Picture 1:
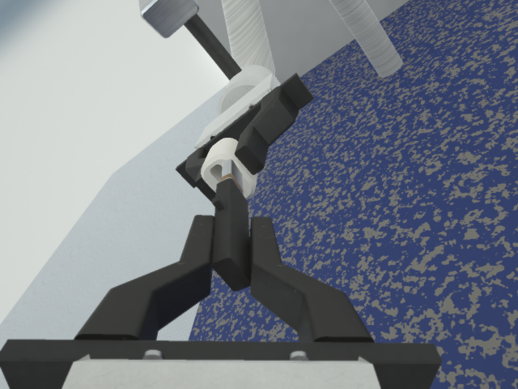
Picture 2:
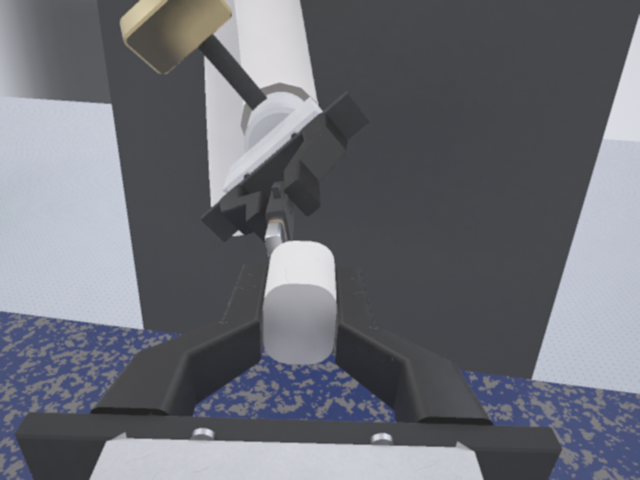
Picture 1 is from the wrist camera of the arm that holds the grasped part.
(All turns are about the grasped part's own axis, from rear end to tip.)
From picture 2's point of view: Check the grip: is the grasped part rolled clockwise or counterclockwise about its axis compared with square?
clockwise
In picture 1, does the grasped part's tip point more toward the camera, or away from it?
away
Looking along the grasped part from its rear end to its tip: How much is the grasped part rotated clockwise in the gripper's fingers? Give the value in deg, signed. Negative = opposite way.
-31
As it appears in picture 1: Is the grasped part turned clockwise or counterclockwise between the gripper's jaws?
counterclockwise
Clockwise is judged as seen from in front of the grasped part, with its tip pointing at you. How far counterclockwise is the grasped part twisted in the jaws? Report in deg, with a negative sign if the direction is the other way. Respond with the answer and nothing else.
-31
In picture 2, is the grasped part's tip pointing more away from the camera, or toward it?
toward
